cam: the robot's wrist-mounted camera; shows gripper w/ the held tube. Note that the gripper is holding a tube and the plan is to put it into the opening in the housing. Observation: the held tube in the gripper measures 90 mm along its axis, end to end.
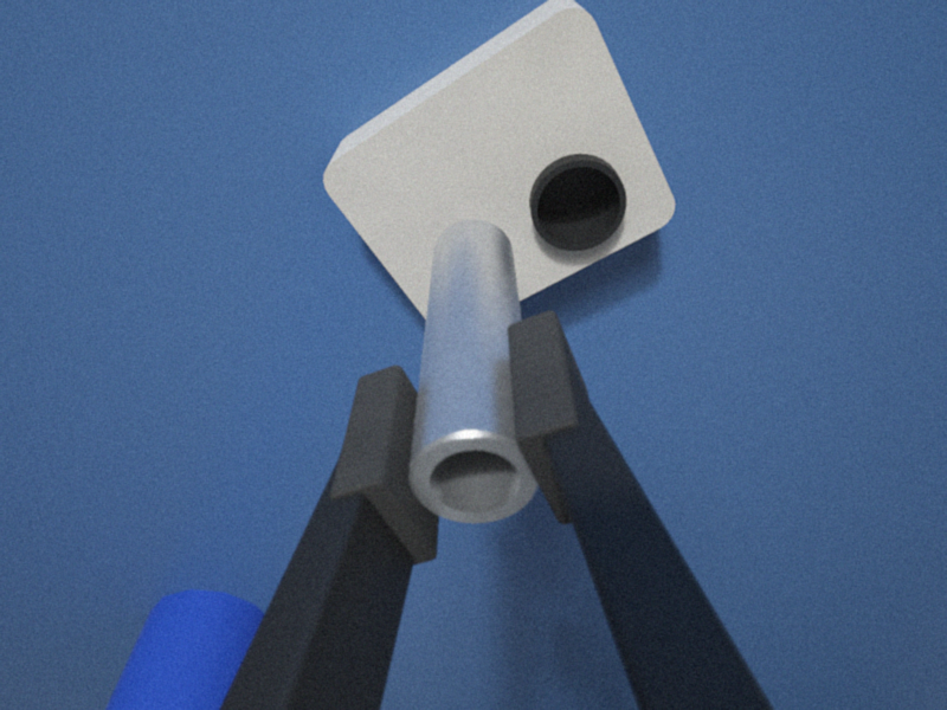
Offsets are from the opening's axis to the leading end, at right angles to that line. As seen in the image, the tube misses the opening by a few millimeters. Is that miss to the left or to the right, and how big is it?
To the left, 34.8 mm
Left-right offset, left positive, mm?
34.8 mm
